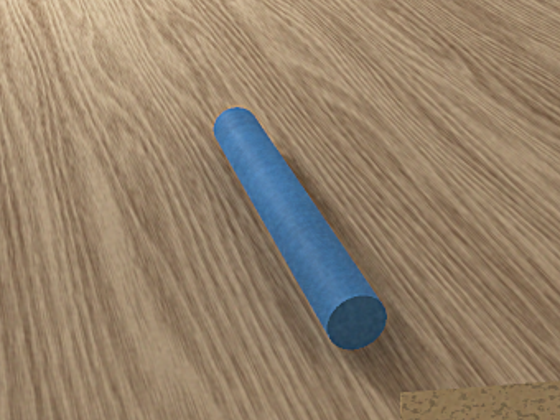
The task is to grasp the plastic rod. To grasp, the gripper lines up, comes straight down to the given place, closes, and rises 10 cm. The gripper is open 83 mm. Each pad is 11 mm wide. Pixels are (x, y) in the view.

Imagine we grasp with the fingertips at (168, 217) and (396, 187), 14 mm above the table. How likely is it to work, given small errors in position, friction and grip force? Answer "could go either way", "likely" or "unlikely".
could go either way
